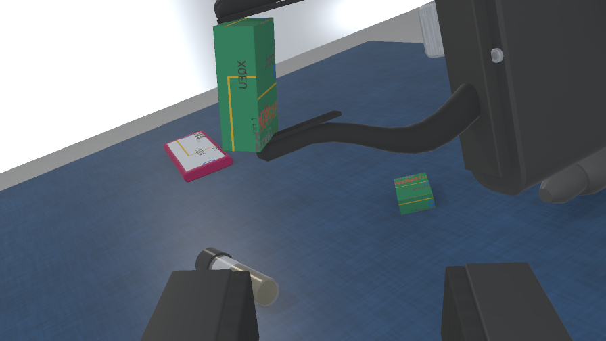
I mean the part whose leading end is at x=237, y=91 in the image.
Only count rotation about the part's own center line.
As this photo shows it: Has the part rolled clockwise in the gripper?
yes
